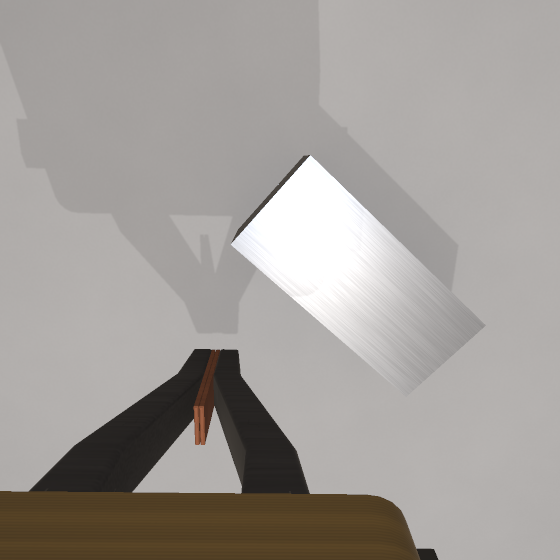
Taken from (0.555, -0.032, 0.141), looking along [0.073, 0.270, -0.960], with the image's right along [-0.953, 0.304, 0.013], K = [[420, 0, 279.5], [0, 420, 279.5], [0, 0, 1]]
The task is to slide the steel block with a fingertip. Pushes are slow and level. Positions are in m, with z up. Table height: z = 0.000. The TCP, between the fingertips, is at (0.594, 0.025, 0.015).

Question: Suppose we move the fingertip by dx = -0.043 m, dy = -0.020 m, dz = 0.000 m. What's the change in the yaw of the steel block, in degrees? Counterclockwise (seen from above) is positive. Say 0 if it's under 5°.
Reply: -20
